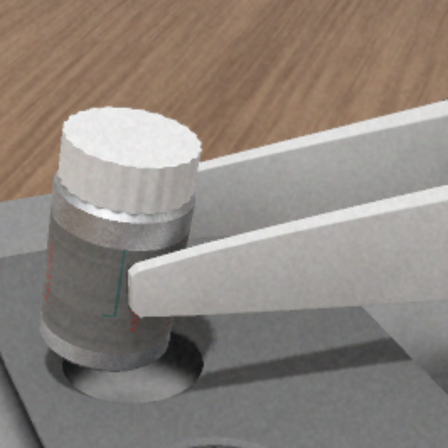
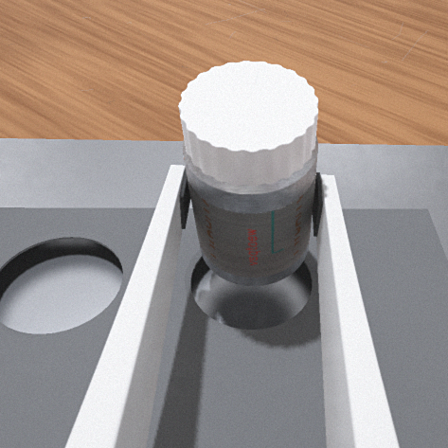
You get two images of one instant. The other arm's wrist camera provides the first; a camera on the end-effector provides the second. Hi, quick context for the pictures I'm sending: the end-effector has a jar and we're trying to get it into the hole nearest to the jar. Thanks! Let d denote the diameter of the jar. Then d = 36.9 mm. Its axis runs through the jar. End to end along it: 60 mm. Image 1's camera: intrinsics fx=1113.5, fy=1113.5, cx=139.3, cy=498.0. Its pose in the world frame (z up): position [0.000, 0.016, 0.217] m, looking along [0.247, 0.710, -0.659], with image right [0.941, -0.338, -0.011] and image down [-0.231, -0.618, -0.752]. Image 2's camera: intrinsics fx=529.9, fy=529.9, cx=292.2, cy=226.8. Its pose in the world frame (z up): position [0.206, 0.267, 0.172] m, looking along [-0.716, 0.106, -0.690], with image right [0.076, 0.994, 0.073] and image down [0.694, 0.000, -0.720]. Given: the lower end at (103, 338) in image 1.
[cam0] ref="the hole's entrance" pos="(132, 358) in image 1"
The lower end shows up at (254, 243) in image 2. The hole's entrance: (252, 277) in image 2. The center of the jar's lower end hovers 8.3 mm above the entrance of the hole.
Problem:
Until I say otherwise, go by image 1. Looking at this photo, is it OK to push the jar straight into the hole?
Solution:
Not yet. Tilt the jar's back end 9 deg left, pivoting on its lower end. Move the jar 8.2 mm right and 1.7 mm farther from the camera. Then slide it straight in.
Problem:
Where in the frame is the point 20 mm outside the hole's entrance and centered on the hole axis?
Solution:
(131, 298)
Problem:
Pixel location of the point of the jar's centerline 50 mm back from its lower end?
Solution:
(127, 174)
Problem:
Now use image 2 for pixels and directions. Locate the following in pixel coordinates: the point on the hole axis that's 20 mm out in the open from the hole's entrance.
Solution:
(253, 235)
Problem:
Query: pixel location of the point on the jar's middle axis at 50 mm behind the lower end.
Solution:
(250, 132)
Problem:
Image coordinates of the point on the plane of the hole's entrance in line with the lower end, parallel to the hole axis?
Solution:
(254, 259)
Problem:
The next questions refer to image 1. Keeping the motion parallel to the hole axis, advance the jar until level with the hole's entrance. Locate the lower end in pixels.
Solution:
(104, 362)
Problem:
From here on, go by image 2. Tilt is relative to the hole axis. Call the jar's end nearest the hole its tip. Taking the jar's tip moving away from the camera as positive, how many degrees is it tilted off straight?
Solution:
8°
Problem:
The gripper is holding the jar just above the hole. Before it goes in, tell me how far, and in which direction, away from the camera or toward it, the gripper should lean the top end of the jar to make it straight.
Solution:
8 degrees, away from the camera
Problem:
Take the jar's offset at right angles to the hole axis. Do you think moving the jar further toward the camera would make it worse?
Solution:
No
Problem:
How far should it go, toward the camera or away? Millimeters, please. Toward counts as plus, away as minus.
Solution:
+8.4 mm
